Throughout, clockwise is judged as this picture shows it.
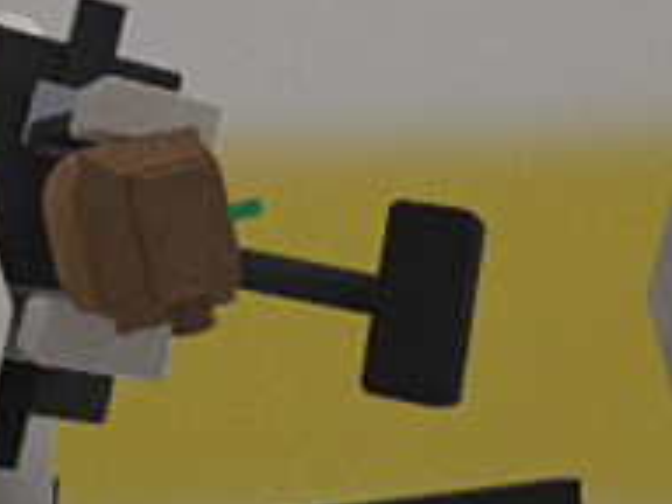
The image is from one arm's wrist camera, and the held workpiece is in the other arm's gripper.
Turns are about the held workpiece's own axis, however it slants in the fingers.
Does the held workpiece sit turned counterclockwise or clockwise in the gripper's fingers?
counterclockwise
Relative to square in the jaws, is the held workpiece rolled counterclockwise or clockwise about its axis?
counterclockwise
